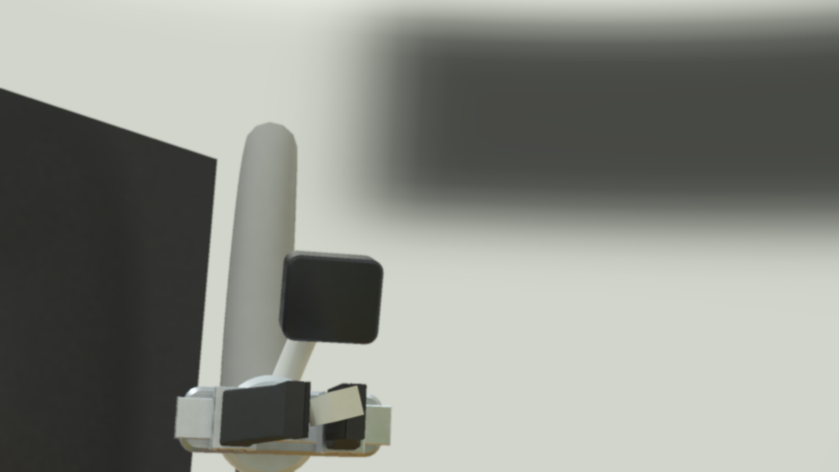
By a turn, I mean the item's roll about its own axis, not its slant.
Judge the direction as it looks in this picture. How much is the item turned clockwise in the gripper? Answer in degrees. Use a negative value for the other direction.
-15.8
